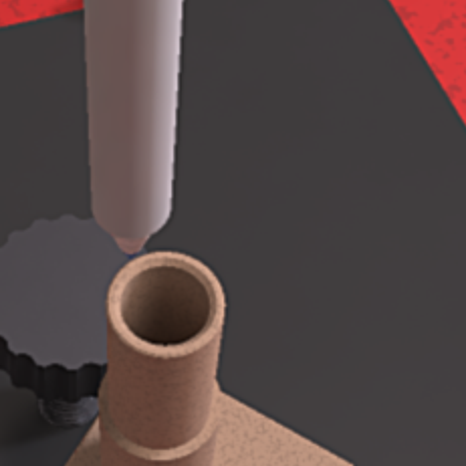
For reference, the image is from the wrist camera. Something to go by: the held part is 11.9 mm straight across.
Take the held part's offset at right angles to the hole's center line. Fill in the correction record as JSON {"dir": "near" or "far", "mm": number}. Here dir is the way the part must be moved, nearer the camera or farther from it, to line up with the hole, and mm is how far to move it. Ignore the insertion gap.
{"dir": "near", "mm": 2}
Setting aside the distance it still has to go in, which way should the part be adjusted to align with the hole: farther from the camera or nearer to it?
Nearer
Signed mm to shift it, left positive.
-6 mm
